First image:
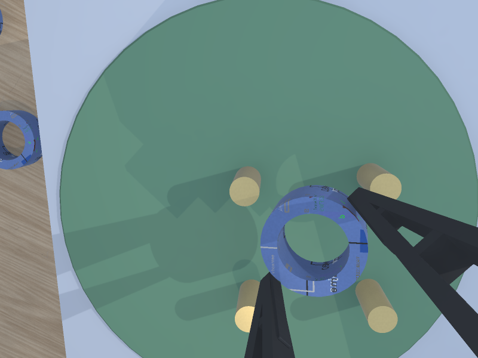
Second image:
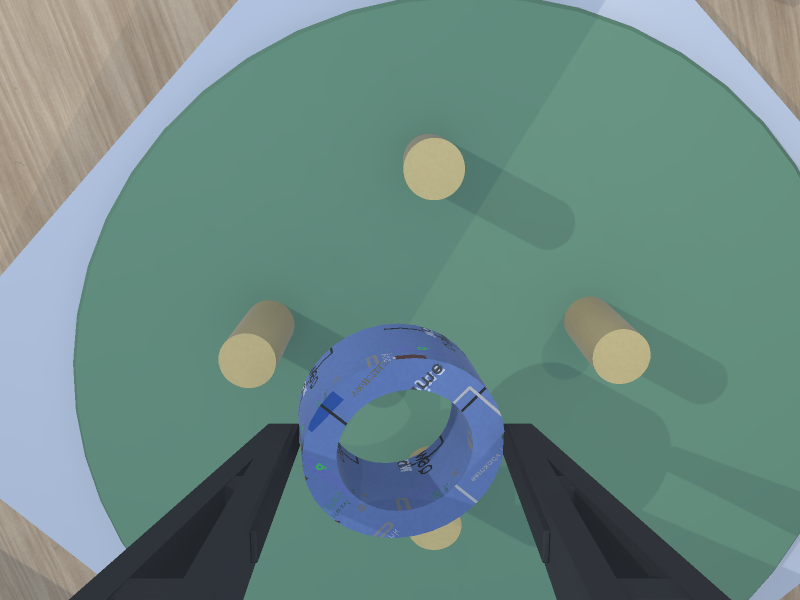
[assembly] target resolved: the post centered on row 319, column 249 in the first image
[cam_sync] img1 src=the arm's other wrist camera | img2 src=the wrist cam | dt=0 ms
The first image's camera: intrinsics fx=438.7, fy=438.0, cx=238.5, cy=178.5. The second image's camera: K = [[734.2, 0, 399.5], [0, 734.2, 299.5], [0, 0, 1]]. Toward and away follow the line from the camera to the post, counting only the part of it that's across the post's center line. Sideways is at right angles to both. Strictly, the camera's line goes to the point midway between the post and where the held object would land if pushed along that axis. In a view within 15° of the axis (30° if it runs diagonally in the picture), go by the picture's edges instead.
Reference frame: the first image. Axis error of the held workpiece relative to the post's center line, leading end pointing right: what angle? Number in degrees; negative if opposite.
11
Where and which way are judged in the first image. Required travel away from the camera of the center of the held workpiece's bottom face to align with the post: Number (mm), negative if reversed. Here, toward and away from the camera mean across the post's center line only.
34
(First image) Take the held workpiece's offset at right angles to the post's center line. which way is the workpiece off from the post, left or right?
right
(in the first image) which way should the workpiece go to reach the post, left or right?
left
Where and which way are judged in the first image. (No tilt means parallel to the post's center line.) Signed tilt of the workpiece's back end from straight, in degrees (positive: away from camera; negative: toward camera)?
+3°
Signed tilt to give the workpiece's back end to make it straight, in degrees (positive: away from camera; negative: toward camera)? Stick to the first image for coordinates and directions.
-3°
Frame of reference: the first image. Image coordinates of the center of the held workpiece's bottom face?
(317,231)
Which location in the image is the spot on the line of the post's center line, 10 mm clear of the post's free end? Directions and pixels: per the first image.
(247,333)
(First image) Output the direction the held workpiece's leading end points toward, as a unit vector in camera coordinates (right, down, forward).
[0.26, -0.23, 0.94]
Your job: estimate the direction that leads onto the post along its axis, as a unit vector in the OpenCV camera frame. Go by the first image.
[0.07, -0.18, 0.98]
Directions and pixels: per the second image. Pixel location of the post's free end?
(621,356)
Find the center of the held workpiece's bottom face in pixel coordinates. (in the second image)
(390,408)
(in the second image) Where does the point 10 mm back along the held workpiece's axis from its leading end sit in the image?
(400,437)
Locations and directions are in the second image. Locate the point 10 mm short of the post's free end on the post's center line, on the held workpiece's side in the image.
(638,375)
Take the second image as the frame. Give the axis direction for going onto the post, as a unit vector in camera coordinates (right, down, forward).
[0.00, -0.25, 0.97]
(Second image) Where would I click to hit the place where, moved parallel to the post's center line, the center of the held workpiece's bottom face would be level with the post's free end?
(391,397)
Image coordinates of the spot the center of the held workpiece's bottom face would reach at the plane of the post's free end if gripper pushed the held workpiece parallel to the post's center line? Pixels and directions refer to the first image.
(315,227)
